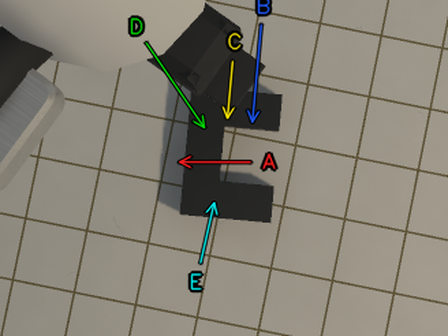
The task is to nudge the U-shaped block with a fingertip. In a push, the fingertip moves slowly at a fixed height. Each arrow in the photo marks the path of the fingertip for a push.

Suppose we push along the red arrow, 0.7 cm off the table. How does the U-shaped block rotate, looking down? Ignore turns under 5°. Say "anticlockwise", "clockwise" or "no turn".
clockwise
